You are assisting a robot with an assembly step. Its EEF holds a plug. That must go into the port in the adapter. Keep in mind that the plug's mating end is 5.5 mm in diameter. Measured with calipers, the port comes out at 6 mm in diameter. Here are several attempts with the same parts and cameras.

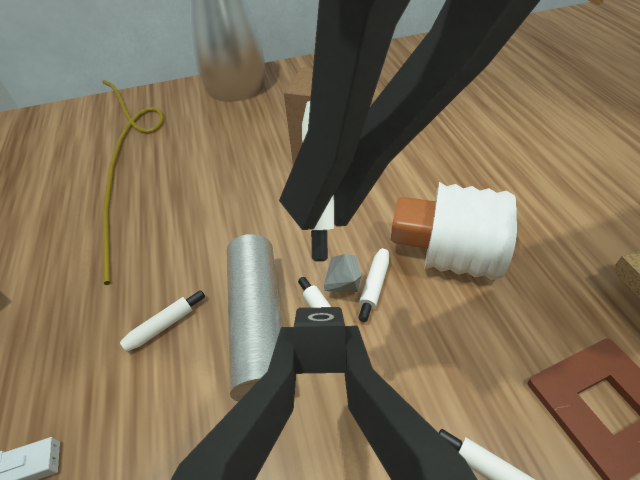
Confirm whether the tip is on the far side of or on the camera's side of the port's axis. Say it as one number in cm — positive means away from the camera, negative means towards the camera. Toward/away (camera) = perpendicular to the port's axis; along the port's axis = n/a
0.00
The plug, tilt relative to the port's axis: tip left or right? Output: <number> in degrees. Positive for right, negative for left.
0
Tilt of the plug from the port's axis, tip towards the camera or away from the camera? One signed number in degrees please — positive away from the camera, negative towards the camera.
0
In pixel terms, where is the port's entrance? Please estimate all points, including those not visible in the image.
(320, 317)
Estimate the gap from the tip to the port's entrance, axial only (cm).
1.96 cm

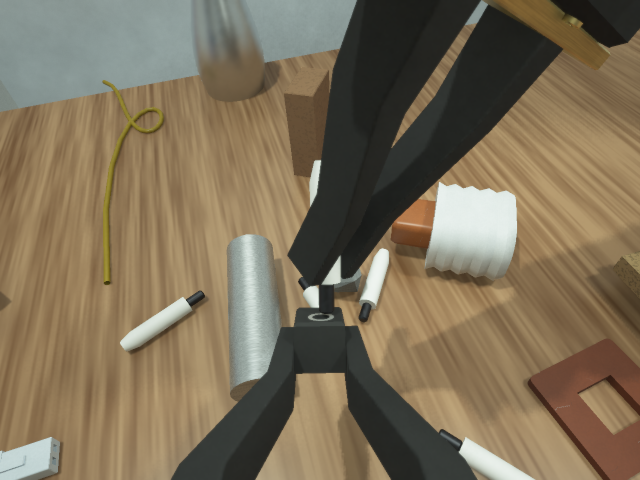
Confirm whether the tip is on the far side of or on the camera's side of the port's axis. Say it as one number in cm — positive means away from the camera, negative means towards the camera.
0.21
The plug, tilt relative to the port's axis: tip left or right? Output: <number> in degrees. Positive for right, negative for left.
0
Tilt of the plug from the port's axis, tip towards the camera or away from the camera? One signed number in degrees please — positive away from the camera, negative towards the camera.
0
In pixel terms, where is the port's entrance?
(320, 317)
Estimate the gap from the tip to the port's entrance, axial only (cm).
0.10 cm

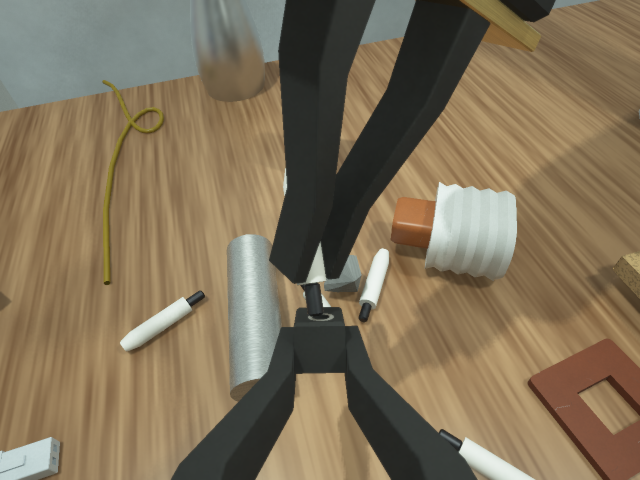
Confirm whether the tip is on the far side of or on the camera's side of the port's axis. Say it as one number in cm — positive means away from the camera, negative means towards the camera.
-0.40
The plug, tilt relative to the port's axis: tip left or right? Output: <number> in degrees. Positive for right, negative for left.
7
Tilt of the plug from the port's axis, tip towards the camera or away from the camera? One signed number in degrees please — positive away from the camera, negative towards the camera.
-14
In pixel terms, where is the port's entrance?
(320, 317)
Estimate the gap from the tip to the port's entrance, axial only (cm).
0.16 cm

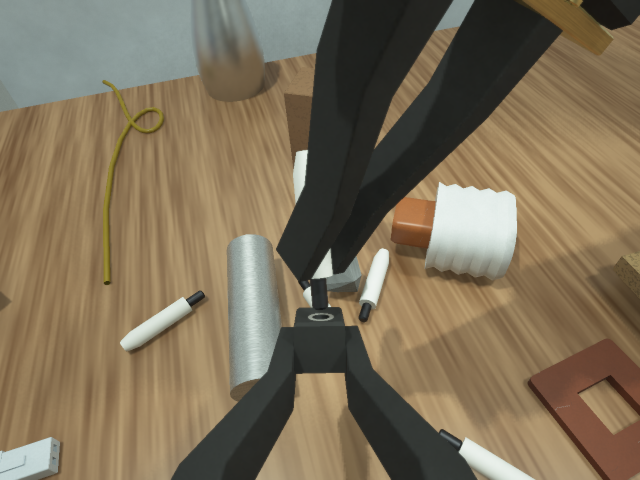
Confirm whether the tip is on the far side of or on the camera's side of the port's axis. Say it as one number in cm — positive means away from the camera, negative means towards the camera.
-0.39
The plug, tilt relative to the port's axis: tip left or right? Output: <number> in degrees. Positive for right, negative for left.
4
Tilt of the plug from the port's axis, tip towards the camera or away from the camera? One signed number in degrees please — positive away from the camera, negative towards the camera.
-3
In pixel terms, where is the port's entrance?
(320, 317)
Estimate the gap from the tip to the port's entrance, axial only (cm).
0.40 cm

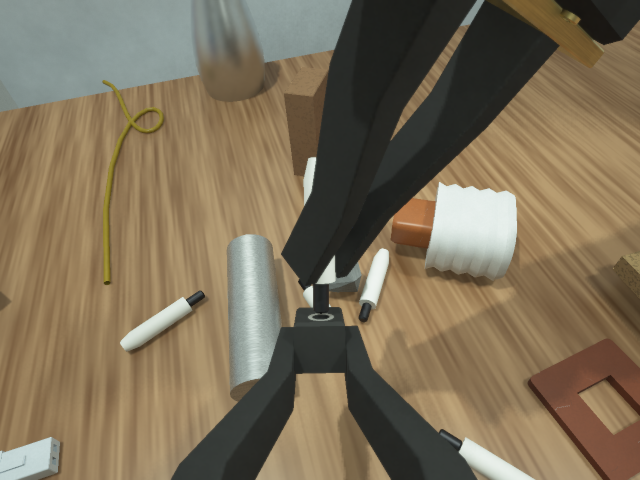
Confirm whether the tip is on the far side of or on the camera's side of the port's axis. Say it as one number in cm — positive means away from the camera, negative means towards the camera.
-0.01
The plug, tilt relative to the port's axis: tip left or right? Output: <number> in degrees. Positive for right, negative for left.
0
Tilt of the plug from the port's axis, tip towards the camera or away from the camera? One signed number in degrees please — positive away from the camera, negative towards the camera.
0
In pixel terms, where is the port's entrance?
(320, 317)
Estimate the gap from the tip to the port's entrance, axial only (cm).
0.18 cm

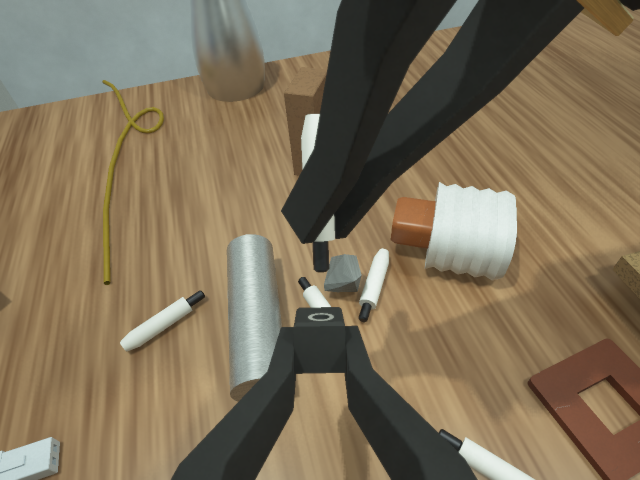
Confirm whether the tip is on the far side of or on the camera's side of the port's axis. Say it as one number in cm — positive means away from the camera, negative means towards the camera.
0.15
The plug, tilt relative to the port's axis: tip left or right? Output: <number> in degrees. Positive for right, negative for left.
1
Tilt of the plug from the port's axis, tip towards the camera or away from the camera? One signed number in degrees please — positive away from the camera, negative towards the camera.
0
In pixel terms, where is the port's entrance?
(320, 317)
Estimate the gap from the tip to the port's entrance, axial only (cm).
1.57 cm

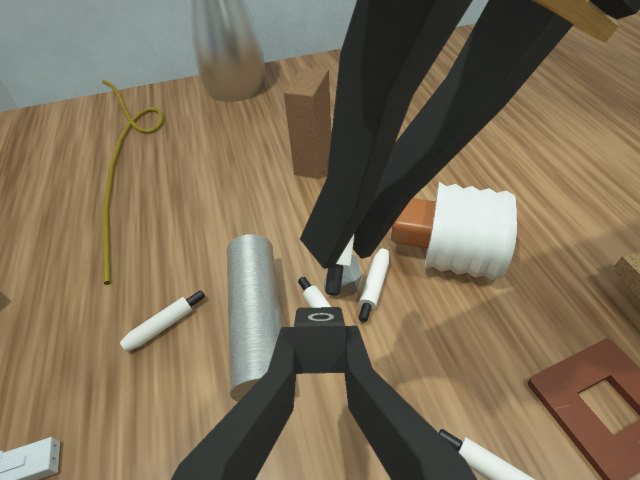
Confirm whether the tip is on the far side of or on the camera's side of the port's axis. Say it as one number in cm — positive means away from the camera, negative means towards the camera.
0.35
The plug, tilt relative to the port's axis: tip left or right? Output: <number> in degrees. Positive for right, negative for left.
-8
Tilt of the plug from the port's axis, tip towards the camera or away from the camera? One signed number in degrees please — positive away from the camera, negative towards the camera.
-8
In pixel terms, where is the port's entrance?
(320, 317)
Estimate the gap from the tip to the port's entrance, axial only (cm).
0.69 cm
